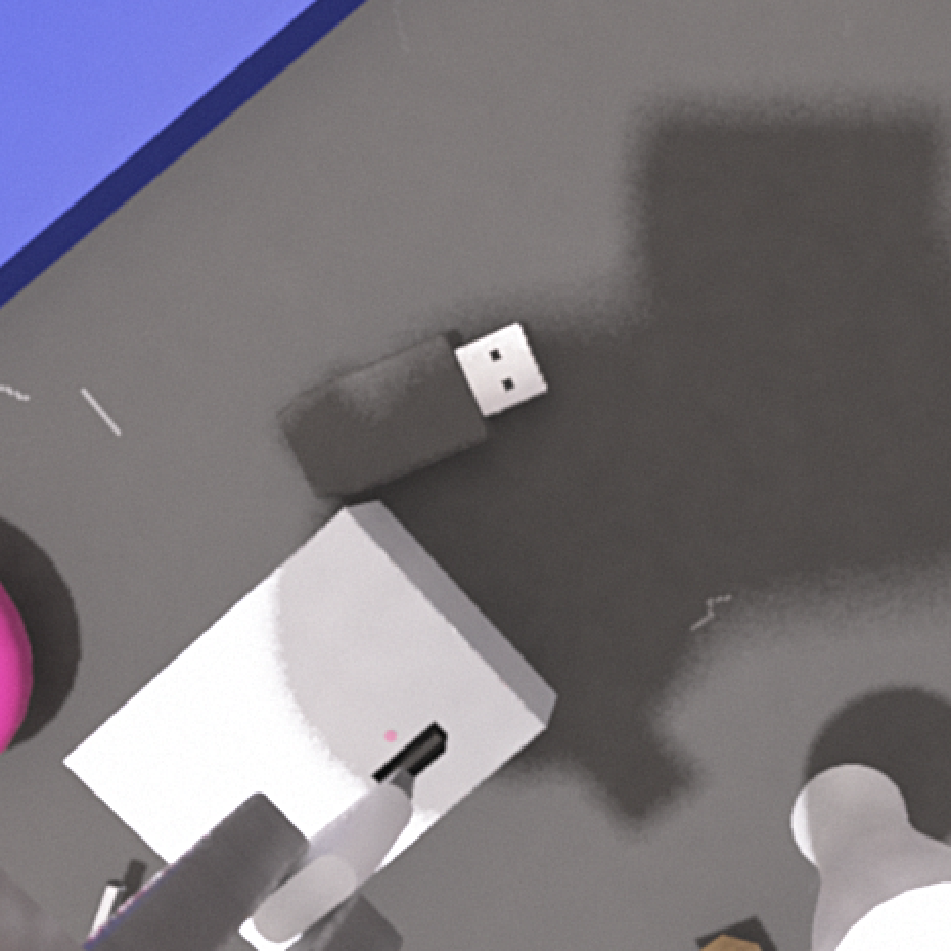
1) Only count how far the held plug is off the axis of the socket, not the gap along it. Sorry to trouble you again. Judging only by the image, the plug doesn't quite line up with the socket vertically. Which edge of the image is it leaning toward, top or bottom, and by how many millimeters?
Top, 1.0 mm

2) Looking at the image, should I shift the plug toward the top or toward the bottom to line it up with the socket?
Shift it toward the bottom of the image.

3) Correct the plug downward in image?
Yes

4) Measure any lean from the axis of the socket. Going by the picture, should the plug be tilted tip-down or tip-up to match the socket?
tip-down

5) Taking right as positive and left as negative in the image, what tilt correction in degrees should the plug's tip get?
-3°
